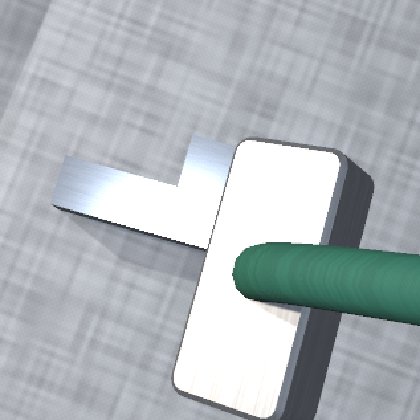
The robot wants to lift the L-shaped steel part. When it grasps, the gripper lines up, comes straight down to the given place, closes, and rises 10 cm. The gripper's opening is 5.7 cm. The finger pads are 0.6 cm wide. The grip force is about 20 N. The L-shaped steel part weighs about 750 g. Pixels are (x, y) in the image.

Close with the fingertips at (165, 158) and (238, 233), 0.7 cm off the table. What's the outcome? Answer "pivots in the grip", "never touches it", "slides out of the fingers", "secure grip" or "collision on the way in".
pivots in the grip
